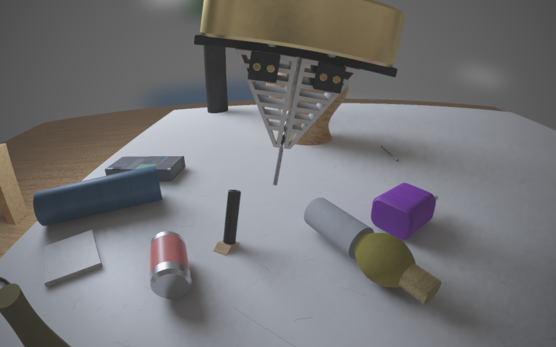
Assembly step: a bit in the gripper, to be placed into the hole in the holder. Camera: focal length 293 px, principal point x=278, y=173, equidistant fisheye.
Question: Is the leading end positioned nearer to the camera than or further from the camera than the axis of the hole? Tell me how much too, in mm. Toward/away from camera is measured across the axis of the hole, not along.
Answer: Unclear from this view: probably between 6 mm further and 20 mm further. I'd look again from closer, or from another side.
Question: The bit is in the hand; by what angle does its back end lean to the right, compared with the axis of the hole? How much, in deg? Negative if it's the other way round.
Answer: 3
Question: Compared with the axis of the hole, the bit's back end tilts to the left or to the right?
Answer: Right
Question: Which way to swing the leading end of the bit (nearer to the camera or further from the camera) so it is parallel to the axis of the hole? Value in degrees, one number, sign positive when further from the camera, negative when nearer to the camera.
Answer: 8
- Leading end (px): x=274, y=185
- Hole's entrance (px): x=234, y=190
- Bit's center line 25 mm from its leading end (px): x=281, y=149
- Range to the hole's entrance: 19.1 cm
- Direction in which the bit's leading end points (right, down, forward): [-0.17, 0.98, -0.03]
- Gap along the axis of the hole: 6 mm
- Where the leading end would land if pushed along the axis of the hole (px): x=273, y=193
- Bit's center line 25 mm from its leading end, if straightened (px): x=279, y=148
